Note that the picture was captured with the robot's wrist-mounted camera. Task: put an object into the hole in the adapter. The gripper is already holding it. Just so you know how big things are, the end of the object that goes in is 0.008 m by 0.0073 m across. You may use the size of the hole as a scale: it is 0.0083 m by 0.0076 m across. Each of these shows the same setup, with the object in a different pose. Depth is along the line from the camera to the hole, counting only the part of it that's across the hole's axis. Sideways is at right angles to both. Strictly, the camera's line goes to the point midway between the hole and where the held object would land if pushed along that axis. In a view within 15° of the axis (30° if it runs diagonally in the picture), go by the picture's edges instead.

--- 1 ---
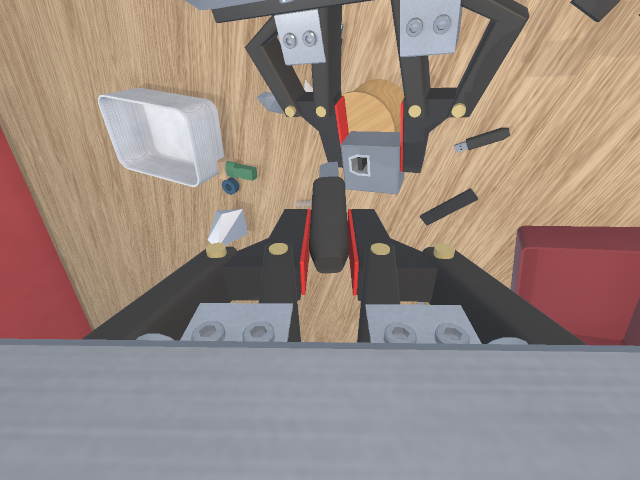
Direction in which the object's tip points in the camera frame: [0.02, -0.69, 0.72]

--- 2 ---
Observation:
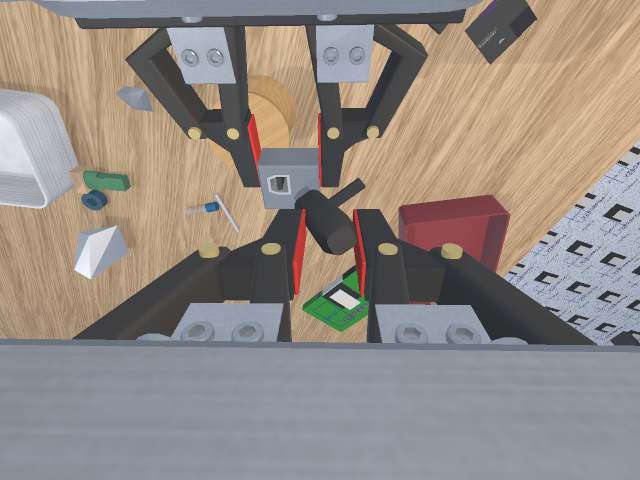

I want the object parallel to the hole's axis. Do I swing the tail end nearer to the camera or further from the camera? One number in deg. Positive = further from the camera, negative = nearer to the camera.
26
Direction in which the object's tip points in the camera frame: [-0.26, -0.33, 0.91]

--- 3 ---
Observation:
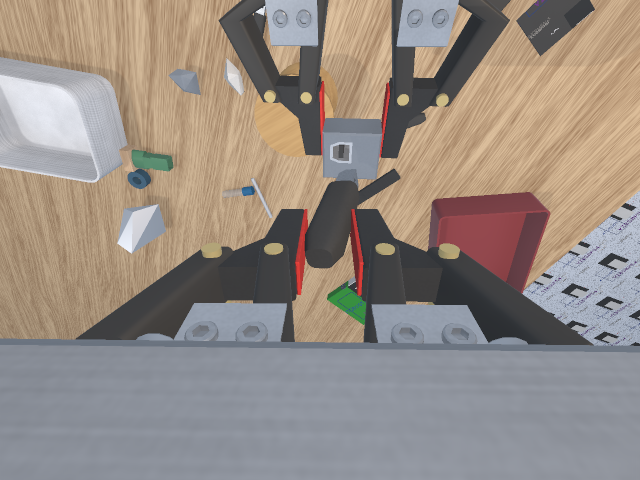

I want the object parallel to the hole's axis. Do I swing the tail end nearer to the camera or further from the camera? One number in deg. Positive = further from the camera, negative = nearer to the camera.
6
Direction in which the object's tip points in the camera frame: [0.24, -0.59, 0.77]

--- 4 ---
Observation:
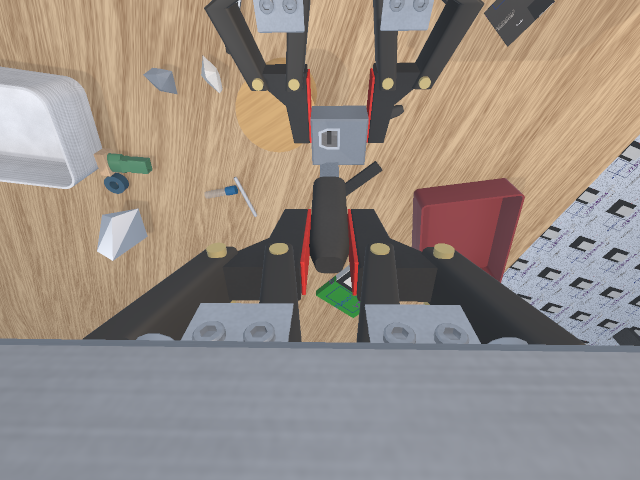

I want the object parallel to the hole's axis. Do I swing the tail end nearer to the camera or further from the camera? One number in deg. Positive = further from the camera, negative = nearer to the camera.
0
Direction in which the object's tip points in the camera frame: [0.02, -0.69, 0.72]

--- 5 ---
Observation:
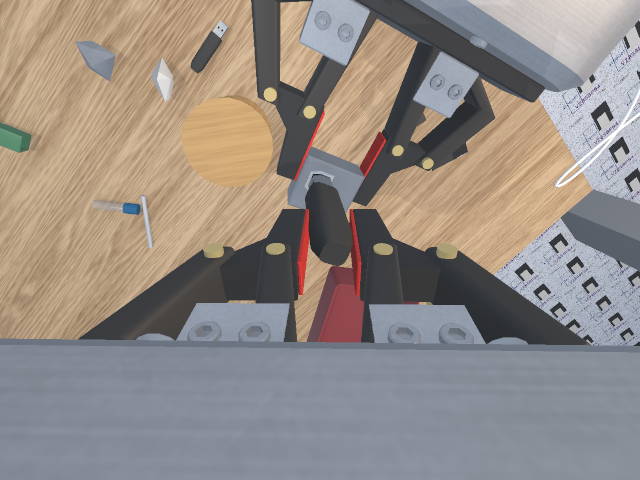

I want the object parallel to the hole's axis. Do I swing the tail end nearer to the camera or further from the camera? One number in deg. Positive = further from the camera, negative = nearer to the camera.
0
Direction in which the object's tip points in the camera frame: [-0.10, -0.52, 0.85]

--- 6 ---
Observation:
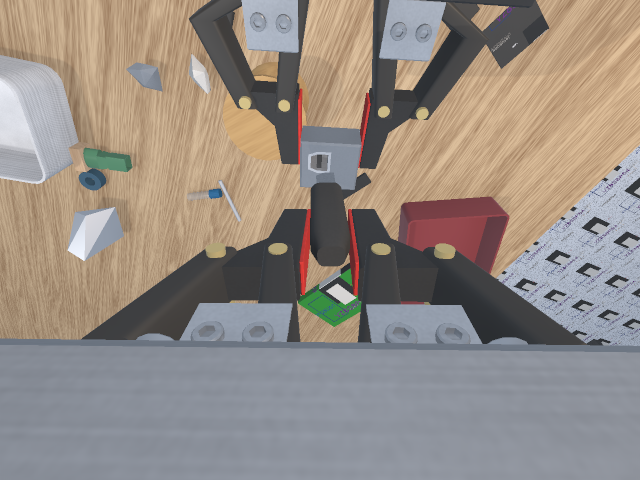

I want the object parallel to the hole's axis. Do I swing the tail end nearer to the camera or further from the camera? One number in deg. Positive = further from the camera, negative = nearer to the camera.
10
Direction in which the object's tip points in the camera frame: [-0.03, -0.56, 0.83]

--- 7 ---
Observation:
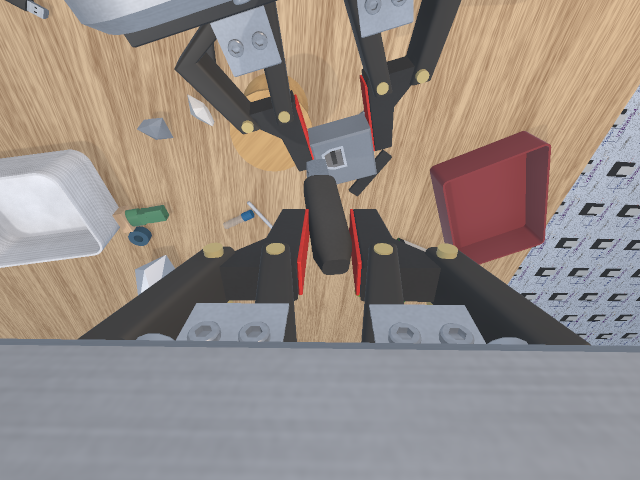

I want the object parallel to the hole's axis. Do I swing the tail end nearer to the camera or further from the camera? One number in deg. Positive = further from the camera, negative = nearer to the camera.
-3
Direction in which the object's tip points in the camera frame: [-0.13, -0.72, 0.68]

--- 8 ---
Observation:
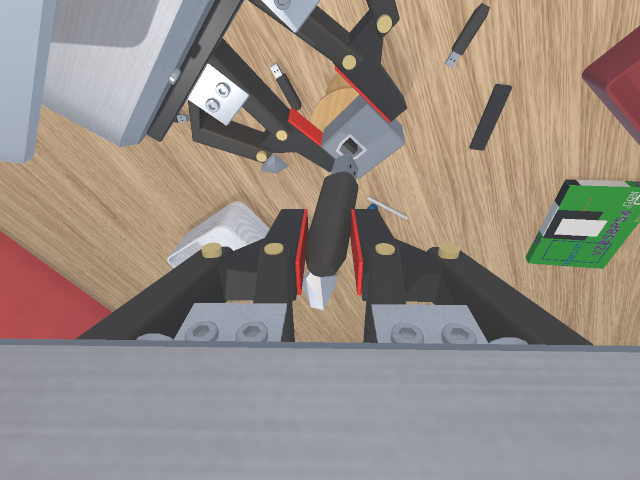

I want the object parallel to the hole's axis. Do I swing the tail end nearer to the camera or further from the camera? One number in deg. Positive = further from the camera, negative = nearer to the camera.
-5
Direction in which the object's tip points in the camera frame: [0.20, -0.77, 0.61]
